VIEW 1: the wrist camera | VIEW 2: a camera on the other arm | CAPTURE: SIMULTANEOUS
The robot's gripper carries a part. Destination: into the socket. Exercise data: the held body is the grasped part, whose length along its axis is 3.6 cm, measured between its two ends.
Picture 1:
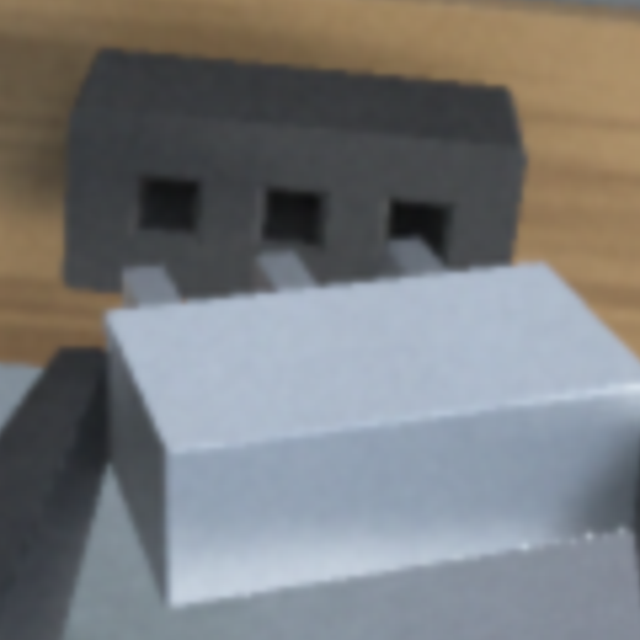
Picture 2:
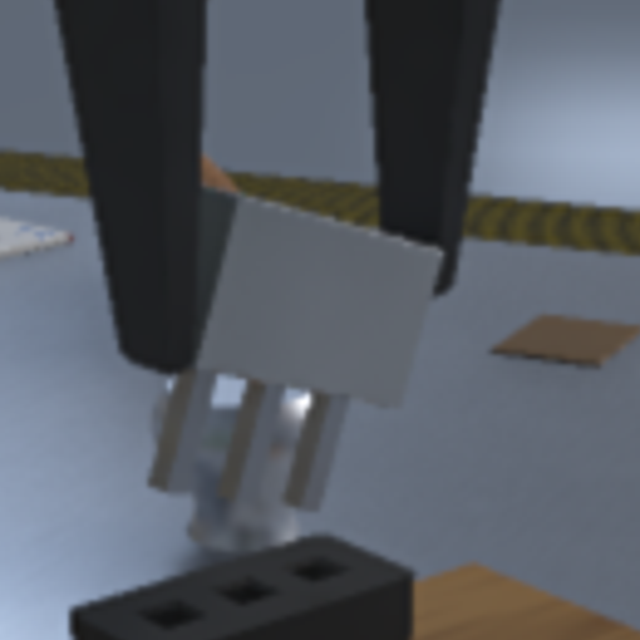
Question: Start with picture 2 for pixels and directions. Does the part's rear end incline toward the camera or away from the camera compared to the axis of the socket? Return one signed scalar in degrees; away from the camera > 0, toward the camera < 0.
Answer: 13.0
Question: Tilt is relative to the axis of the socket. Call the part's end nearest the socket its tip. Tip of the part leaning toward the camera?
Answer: Yes
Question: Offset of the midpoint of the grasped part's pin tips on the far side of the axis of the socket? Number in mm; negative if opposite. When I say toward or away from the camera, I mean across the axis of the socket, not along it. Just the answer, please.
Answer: -0.2
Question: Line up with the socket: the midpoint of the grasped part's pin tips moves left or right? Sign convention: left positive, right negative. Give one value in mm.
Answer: -1.2
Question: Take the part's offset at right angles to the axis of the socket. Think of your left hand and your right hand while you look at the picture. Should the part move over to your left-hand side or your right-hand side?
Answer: It should move over to the right-hand side.
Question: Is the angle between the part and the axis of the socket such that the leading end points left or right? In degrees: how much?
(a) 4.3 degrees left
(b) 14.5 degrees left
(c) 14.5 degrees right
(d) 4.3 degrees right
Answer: b
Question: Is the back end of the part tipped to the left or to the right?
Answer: right
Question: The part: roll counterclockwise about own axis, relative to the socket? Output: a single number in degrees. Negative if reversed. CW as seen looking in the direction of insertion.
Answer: 3.0
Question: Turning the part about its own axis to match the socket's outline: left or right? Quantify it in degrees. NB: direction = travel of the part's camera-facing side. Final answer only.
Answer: left, 3.0 degrees
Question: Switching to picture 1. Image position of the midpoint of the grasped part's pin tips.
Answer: (273, 271)
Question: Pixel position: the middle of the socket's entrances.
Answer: (290, 220)
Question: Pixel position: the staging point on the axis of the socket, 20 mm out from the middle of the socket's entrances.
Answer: (281, 317)
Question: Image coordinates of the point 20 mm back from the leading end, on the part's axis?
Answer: (345, 381)
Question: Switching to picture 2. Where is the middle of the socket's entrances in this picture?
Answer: (245, 590)
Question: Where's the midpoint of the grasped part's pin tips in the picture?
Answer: (236, 499)
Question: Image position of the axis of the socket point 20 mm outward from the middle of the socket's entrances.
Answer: (246, 443)
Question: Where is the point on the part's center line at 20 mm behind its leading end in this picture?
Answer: (276, 345)
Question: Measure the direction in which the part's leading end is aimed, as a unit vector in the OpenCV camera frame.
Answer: [-0.25, 0.95, 0.20]
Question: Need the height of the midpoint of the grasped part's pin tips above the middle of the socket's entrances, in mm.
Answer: 12.6 mm
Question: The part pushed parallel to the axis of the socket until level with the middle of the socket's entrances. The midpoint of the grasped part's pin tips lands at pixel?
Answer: (236, 591)
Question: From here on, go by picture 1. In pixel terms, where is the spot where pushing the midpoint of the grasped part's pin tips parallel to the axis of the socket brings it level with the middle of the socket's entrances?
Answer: (279, 213)
